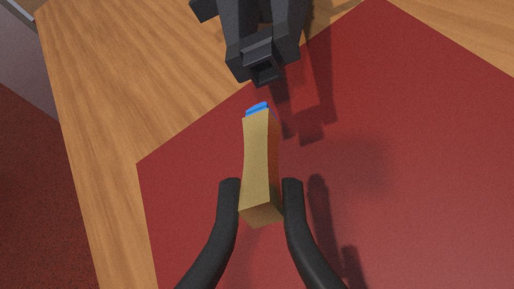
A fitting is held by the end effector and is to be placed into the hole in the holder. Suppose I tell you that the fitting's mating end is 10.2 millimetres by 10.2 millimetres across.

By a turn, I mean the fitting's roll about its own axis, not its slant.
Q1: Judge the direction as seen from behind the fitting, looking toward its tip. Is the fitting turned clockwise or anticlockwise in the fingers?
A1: Anticlockwise
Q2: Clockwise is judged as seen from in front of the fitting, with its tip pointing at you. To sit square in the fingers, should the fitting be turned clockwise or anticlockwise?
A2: Anticlockwise
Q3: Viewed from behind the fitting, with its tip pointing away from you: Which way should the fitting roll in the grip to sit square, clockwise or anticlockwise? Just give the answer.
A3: Clockwise
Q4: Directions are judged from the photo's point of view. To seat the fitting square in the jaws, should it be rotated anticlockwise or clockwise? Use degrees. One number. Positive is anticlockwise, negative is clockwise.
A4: -28
